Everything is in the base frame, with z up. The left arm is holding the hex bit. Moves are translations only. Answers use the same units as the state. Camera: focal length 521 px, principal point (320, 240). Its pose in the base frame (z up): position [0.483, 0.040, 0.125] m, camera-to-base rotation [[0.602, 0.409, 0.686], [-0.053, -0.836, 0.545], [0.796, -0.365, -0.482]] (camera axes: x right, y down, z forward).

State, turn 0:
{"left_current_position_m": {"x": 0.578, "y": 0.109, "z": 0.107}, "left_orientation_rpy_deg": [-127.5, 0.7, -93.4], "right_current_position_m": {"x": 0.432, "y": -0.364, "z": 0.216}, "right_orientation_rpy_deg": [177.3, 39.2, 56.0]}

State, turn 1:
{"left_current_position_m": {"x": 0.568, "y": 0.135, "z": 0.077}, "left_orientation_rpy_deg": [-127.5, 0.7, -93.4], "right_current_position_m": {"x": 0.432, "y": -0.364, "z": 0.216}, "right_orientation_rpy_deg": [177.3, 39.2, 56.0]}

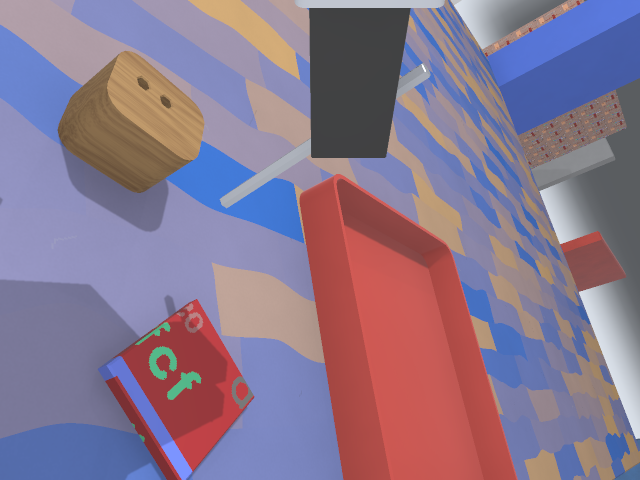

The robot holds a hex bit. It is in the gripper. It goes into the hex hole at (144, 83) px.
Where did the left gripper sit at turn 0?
{"x": 0.578, "y": 0.109, "z": 0.107}

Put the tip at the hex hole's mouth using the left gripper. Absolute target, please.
{"x": 0.541, "y": 0.169, "z": 0.068}

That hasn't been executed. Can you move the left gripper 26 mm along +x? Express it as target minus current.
{"x": 0.026, "y": 0.000, "z": 0.000}
